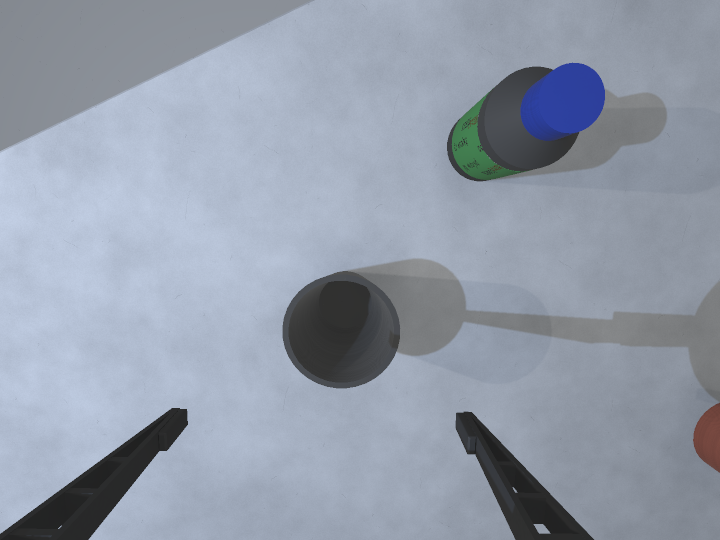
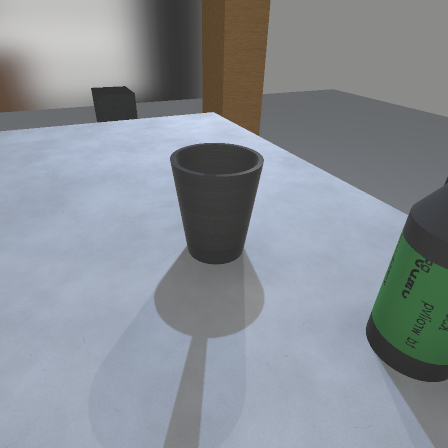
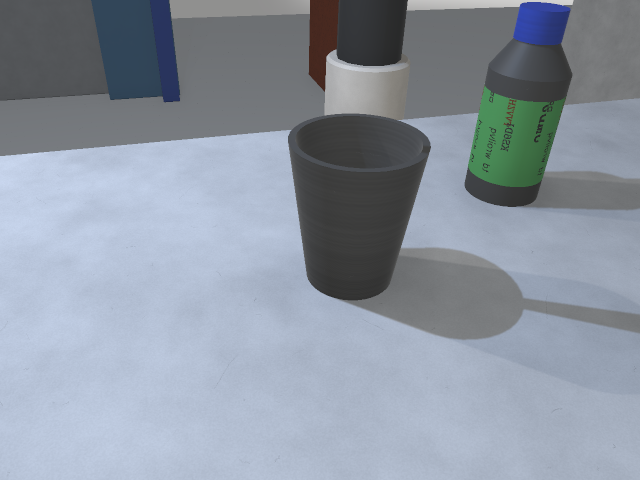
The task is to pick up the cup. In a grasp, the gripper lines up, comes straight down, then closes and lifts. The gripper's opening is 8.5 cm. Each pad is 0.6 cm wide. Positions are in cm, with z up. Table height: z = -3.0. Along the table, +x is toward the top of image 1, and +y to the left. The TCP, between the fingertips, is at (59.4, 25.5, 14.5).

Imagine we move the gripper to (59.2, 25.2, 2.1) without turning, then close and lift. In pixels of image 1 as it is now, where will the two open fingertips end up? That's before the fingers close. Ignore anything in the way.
(276, 318) and (410, 320)

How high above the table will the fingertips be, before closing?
5.1 cm

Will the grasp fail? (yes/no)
no

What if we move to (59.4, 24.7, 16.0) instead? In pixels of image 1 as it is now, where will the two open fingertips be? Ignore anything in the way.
(191, 444) and (495, 447)

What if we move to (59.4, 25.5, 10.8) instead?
(226, 369) and (433, 372)
